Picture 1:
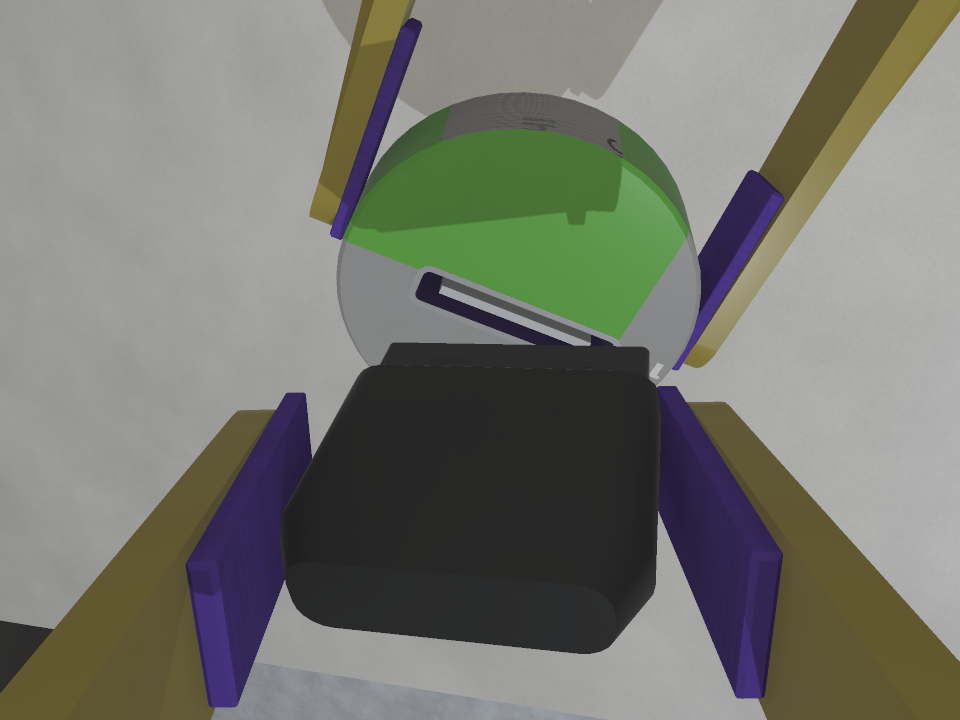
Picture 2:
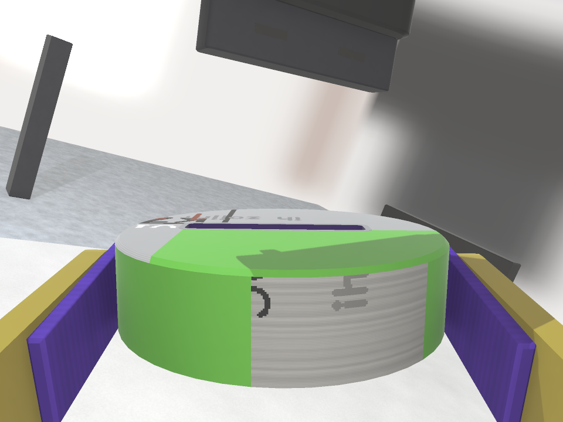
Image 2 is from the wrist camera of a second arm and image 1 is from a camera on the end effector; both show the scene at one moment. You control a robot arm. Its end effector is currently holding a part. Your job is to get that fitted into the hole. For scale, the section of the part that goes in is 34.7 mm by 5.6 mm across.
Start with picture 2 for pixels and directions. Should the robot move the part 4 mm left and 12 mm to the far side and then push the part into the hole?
No. Swing the part's back end 7 degrees left, pivoting on its leading end. Roll it 29 degrees clockwise, as seen from its back end. Then make that move, and push it straight in.

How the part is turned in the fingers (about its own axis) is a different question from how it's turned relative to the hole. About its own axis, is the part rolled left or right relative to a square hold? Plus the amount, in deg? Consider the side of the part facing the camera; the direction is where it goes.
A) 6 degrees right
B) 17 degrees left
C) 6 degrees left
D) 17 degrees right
A
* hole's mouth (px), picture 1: (515, 321)
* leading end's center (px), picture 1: (516, 361)
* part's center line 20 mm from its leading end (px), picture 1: (486, 461)
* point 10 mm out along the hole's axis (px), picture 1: (513, 357)
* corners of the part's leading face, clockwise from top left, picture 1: (388, 341), (649, 345), (649, 381), (395, 374)
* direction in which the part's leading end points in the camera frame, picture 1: [0.20, -0.57, 0.80]
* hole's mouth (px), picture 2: (275, 226)
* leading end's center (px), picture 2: (300, 73)
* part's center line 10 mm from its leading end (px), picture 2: (309, 9)
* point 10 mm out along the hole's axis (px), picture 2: (275, 176)
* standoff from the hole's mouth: 28 mm
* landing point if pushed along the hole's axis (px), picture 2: (298, 239)
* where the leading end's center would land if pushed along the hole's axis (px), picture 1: (523, 254)

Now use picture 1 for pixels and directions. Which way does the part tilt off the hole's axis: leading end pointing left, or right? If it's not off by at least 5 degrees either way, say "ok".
right

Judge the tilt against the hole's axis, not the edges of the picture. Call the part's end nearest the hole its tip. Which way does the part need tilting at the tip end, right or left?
Left
